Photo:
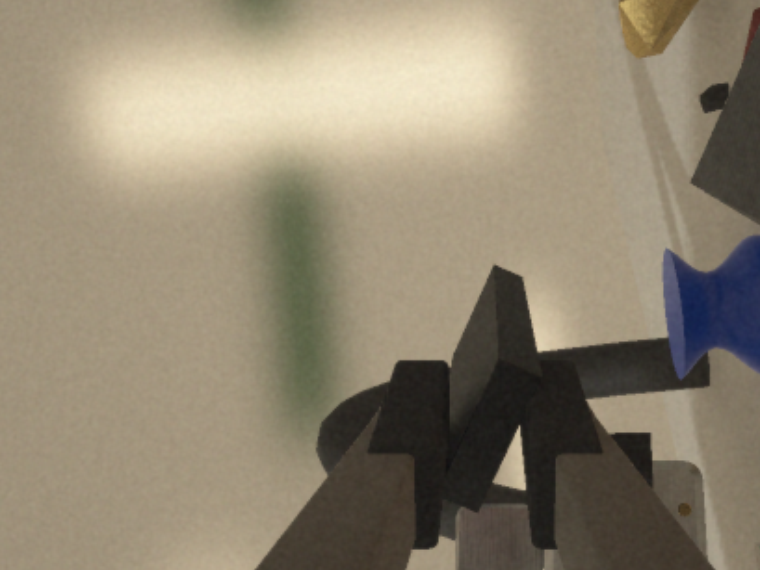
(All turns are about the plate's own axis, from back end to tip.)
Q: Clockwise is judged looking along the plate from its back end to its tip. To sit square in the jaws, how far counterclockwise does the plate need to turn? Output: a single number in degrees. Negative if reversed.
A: 24
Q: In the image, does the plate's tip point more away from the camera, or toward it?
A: away
